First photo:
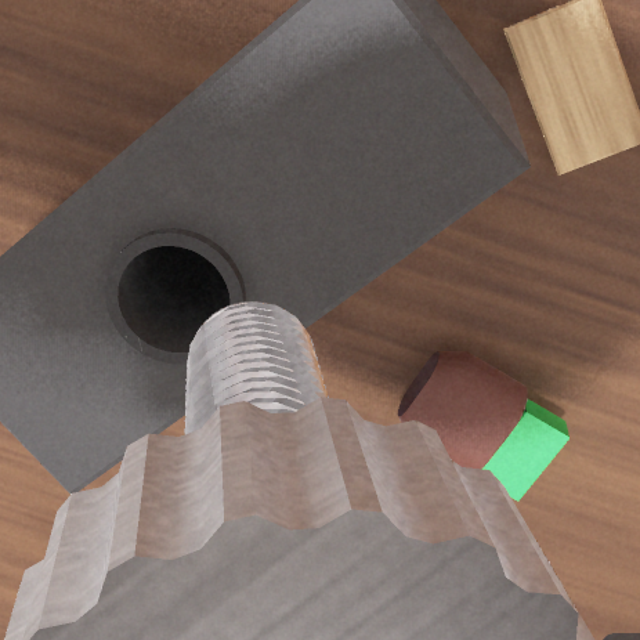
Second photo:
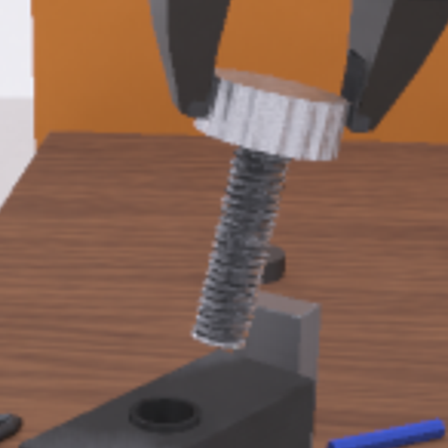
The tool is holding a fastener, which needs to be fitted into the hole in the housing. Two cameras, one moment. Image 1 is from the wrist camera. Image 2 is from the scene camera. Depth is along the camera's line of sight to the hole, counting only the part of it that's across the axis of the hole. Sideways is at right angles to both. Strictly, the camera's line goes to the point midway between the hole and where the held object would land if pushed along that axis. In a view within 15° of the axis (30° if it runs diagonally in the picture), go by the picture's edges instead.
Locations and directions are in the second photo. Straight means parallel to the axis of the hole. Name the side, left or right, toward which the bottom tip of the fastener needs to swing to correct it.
right

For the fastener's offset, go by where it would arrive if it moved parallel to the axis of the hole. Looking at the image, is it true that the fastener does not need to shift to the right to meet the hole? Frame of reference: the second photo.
Yes

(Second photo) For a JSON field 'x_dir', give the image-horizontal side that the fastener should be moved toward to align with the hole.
left

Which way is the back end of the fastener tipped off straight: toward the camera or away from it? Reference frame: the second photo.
The back end is tipped away from the camera.

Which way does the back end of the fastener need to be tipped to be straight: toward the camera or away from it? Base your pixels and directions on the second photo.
The back end needs to be tipped toward the camera.

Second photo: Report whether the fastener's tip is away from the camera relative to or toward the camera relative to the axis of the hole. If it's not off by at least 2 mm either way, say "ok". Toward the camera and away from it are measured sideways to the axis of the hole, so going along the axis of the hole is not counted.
Away
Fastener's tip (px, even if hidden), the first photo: (251, 358)
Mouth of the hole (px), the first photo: (173, 300)
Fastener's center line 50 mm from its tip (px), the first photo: (273, 530)
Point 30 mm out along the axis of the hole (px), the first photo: (125, 373)
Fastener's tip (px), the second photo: (218, 340)
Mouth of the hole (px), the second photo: (165, 411)
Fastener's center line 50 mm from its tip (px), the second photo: (252, 198)
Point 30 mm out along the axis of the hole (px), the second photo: (166, 330)
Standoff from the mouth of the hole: 24.8 mm
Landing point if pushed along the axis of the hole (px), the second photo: (216, 406)
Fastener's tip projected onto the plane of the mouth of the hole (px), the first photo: (275, 299)

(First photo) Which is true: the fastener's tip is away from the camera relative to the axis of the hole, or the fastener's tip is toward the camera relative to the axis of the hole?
Toward

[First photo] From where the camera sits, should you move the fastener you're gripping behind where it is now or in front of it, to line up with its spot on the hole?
Behind

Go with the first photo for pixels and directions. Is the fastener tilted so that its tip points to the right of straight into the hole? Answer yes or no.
no
